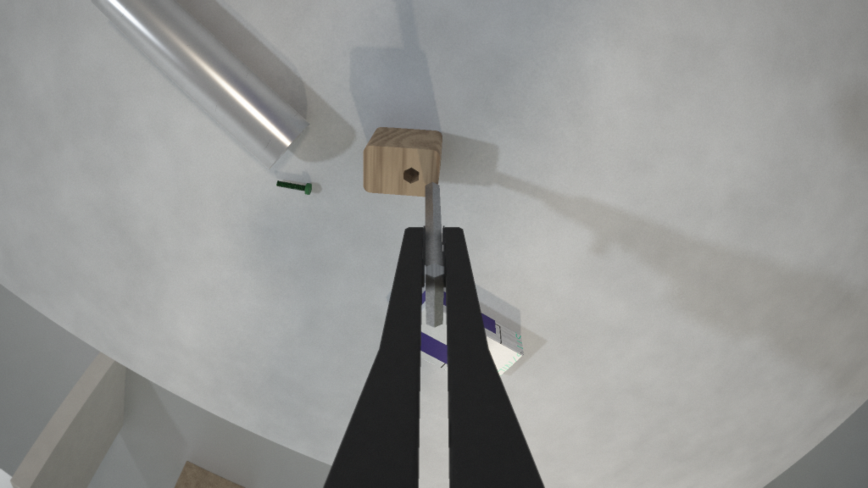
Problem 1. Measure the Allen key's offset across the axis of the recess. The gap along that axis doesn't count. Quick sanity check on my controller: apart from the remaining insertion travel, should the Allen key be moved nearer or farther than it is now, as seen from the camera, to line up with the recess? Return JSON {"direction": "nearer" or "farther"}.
{"direction": "nearer"}
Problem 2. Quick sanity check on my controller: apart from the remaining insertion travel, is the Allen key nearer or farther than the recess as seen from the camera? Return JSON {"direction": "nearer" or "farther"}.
{"direction": "farther"}
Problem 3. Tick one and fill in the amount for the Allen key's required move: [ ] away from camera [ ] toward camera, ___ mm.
Toward camera, 2.7 mm
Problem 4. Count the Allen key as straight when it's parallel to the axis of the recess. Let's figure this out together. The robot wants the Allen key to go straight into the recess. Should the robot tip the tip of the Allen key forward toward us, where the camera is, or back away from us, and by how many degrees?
Back away from us, 6 degrees.
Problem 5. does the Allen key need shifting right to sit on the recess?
no
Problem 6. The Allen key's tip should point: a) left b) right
b
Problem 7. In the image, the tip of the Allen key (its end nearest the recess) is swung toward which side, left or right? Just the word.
left
